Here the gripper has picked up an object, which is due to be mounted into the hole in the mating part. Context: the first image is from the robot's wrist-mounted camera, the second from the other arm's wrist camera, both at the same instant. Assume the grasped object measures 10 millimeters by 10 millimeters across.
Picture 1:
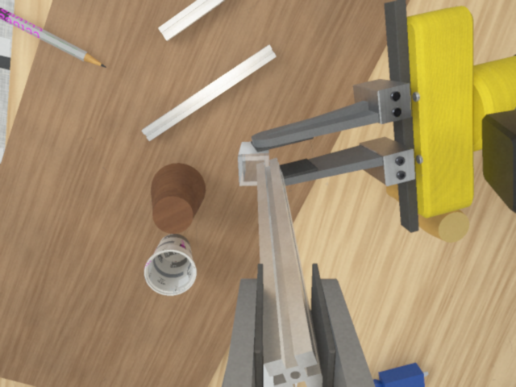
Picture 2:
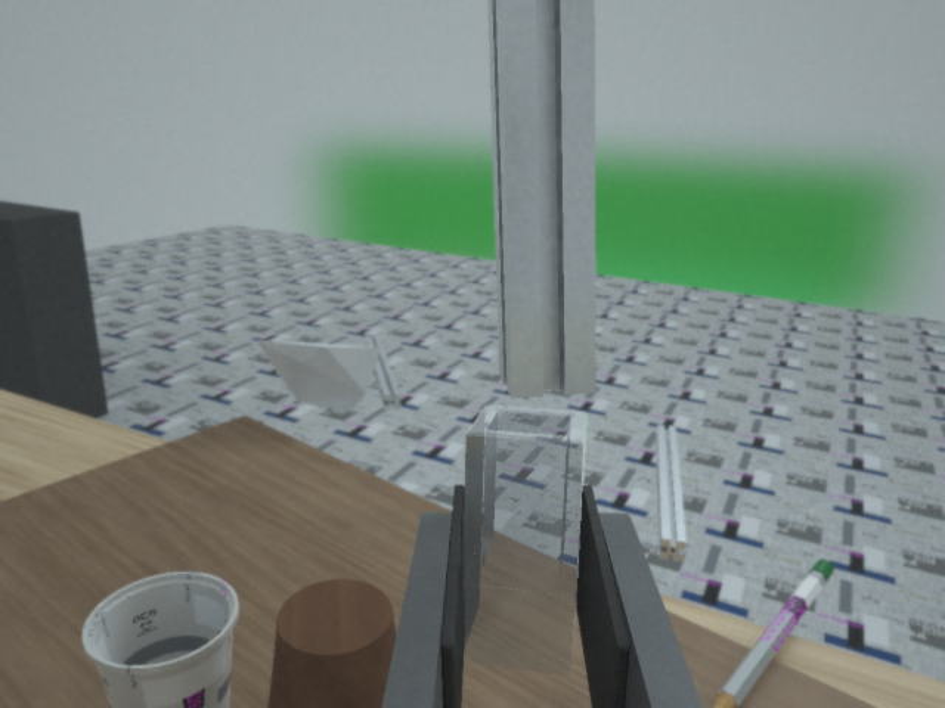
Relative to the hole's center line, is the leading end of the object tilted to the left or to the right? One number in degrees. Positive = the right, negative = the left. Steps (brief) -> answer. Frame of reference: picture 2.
Leading end at (545, 385)
30 mm back along its center line: (540, 134)
If it were straight, that would be at (556, 134)
The difference has a component of 15.8 px to the left
At about 8.66 px/mm, that's 15.8 / 8.66 = 1.8 mm
Its rear end leans asin(1.8 / 30) = 3° that way, so its leading end points to the right
So: 3

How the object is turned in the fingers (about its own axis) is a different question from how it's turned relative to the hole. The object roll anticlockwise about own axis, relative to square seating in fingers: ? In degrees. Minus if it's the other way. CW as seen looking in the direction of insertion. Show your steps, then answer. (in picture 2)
Across its leading end, its midline runs from (505, 388) to (584, 382)
Square in the fingers, that would run from (505, 384) to (586, 385)
So it's rolled about 18° anticlockwise
So: 18

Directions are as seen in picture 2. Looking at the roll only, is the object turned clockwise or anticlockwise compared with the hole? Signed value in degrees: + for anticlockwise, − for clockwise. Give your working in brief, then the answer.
Across its leading end, its midline runs from (505, 388) to (584, 382)
Matched to the hole, that would run from (505, 385) to (586, 385)
So it's rolled about 17° anticlockwise
So: 17

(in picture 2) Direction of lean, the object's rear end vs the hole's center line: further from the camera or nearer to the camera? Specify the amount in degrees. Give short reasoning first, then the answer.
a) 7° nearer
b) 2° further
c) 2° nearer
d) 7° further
If it were straight, the object would be seen about 77° from end-on
It's seen about 75° from end-on
Its rear end leans 77 - 75 = 2° nearer to the camera, so its leading end points further from the camera
So: c

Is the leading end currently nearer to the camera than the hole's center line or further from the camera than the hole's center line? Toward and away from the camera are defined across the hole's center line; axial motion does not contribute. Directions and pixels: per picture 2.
Nearer

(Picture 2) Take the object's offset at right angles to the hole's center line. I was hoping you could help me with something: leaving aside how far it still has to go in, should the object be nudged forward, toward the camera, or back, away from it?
back

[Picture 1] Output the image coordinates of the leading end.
(269, 170)

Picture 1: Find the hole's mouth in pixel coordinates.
(253, 171)

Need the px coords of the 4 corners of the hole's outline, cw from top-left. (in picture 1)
(242, 161), (264, 160), (264, 181), (243, 181)

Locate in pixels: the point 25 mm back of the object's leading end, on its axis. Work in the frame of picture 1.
(272, 191)

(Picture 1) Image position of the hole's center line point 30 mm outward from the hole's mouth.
(251, 192)

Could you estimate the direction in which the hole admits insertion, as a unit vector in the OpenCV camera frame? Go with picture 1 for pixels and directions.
[0.02, -0.35, 0.94]

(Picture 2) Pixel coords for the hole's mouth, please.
(530, 421)

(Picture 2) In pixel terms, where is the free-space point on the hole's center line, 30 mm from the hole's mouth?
(539, 197)

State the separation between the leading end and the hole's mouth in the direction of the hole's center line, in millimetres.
7.0

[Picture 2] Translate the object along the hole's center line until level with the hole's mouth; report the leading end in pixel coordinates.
(543, 439)

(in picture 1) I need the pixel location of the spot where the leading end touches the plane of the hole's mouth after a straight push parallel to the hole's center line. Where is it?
(269, 166)

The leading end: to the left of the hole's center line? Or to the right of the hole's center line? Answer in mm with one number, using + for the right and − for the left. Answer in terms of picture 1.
7.7

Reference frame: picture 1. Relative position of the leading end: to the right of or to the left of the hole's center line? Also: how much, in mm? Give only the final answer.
7.7 mm right
